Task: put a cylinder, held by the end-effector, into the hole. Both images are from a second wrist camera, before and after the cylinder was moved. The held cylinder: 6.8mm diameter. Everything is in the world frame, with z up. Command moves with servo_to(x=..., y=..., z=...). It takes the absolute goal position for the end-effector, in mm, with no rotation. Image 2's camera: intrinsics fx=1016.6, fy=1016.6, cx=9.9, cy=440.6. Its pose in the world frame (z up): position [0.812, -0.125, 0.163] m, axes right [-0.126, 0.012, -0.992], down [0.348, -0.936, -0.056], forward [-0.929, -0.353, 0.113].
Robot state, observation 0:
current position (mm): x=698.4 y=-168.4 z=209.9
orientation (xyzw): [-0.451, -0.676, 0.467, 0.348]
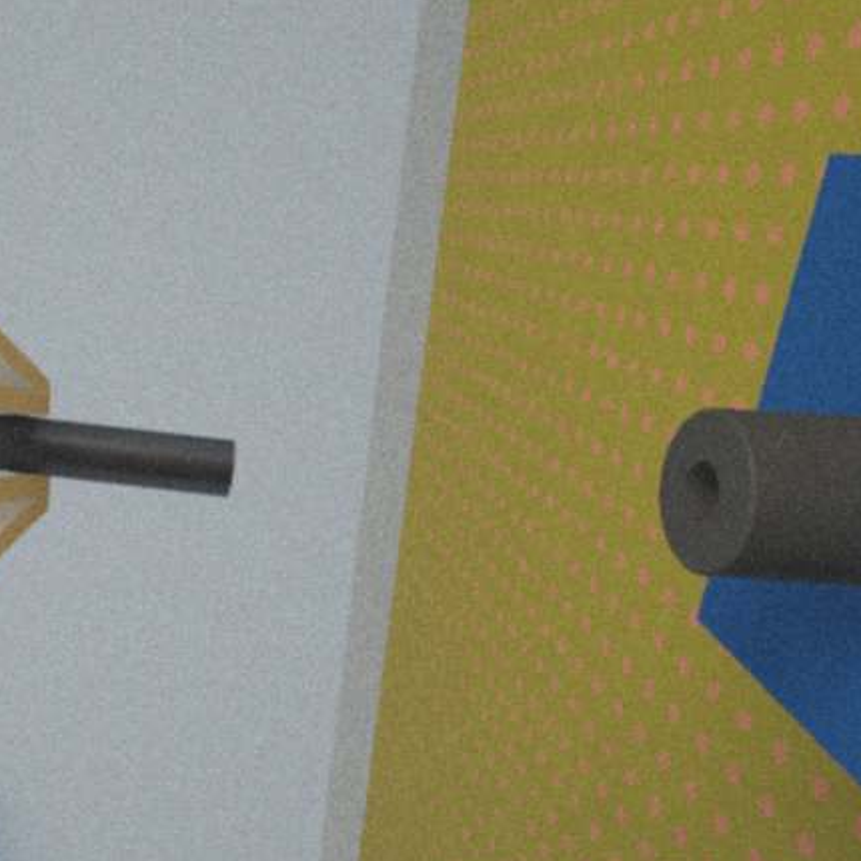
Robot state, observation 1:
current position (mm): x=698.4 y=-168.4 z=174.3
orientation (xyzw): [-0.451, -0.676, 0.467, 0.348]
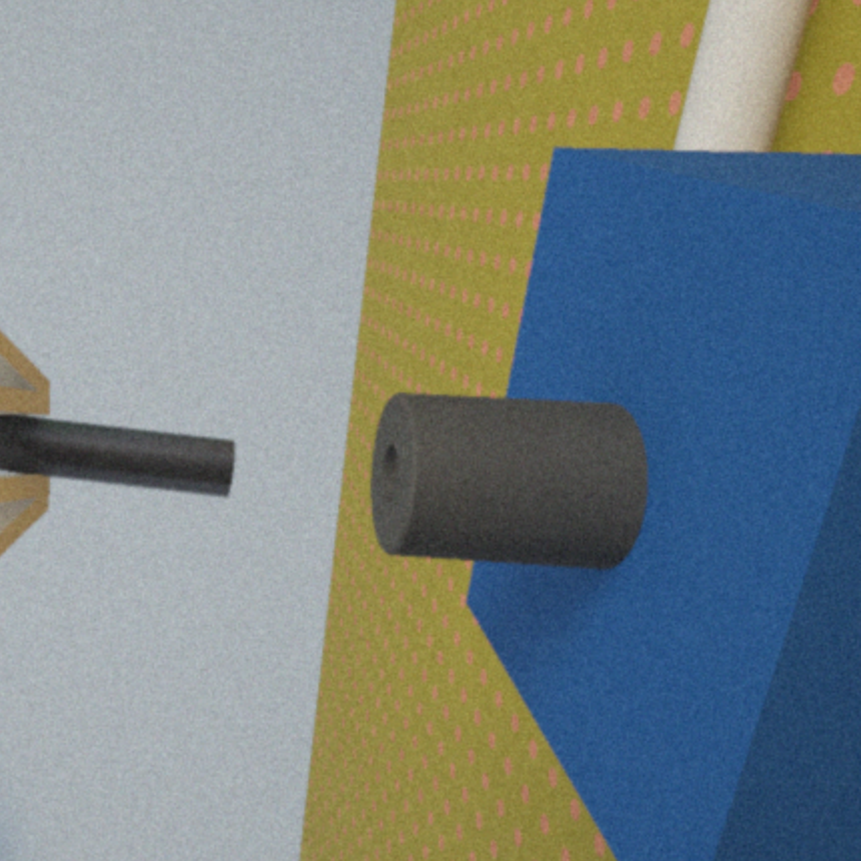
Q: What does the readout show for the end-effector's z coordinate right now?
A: 174.3 mm

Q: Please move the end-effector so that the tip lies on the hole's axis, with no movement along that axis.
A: servo_to(x=689.5, y=-171.3, z=174.3)

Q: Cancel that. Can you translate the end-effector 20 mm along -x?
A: servo_to(x=678.4, y=-168.4, z=174.3)
